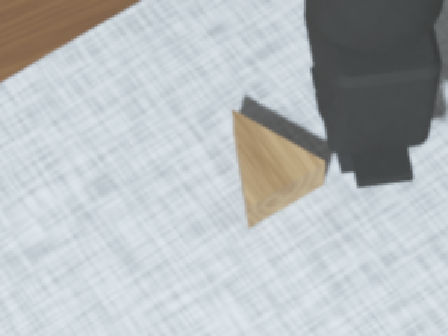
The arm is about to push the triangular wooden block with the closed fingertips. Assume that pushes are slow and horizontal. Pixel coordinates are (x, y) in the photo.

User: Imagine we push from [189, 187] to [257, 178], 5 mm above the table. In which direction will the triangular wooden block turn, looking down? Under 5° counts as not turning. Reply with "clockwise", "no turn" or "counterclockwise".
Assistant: no turn
